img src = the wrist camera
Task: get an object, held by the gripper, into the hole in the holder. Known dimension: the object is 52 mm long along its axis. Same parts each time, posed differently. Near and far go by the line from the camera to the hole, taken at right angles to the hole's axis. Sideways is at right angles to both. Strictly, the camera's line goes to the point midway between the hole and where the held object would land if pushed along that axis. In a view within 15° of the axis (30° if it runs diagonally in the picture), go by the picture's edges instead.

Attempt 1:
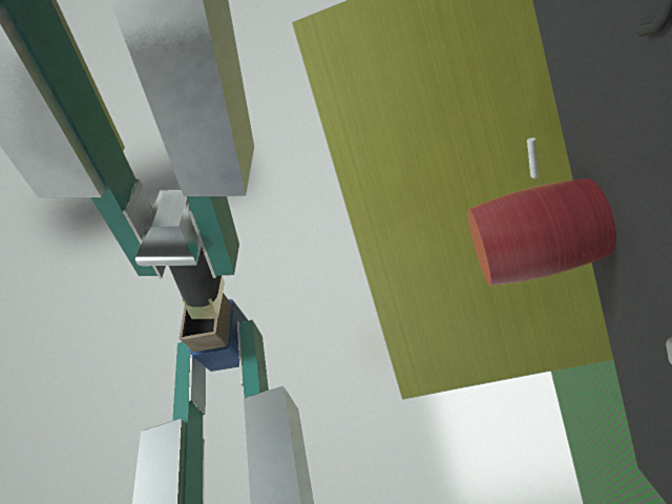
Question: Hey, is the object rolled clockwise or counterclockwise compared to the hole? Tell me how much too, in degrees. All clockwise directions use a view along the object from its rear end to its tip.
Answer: Clockwise, 4°

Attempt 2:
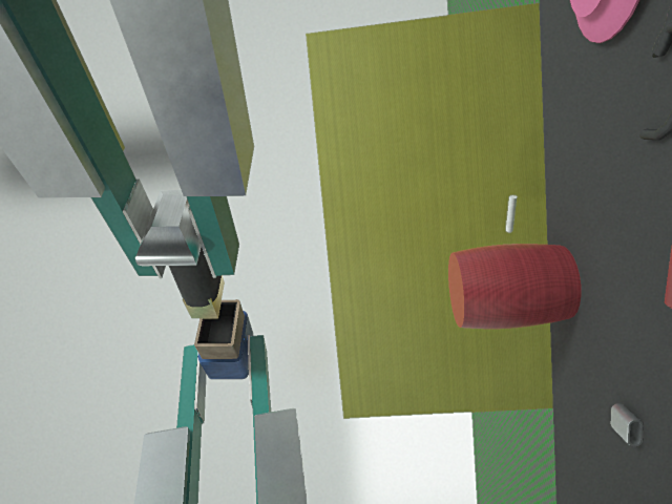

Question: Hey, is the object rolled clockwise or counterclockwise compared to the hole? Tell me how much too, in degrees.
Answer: 0°

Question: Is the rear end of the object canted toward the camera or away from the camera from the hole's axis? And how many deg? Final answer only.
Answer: 0°

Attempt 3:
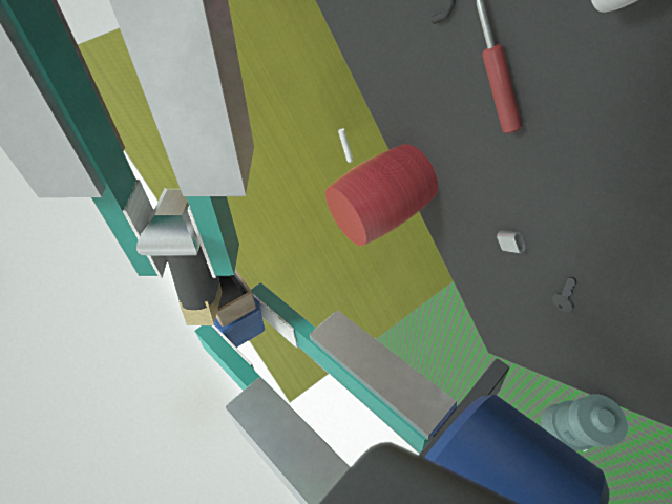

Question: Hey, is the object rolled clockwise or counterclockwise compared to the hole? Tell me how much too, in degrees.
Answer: Clockwise, 35°

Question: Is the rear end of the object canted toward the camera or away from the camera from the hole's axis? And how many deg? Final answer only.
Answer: Away, 7°

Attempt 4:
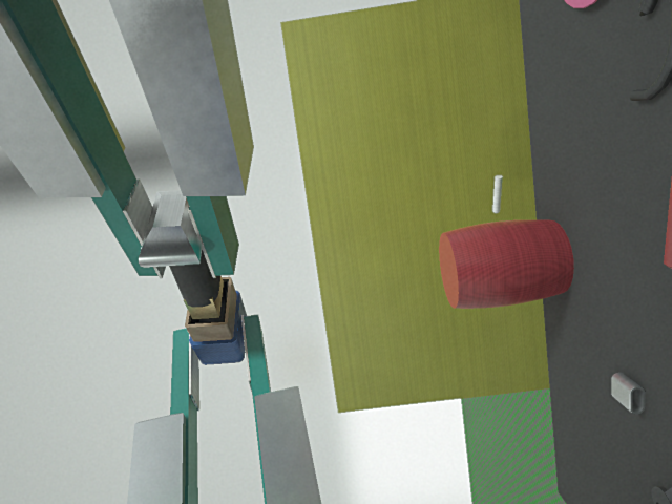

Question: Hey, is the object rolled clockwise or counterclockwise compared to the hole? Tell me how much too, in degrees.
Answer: 0°

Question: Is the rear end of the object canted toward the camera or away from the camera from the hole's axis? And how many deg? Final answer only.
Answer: 0°

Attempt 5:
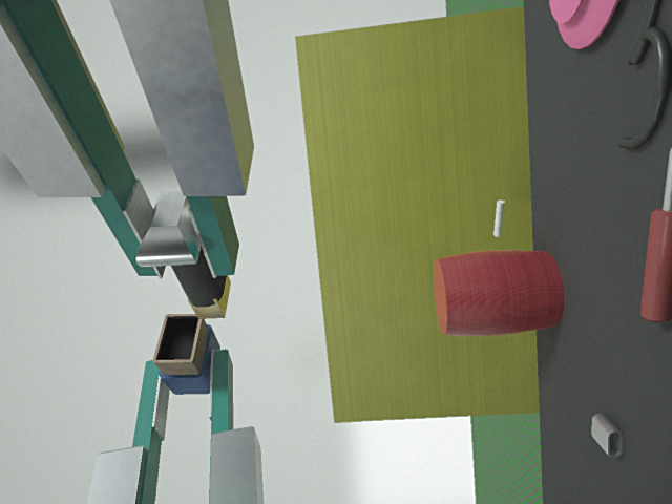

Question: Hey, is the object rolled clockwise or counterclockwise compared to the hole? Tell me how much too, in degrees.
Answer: 0°

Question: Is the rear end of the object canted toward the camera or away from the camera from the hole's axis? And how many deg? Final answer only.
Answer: Away, 2°
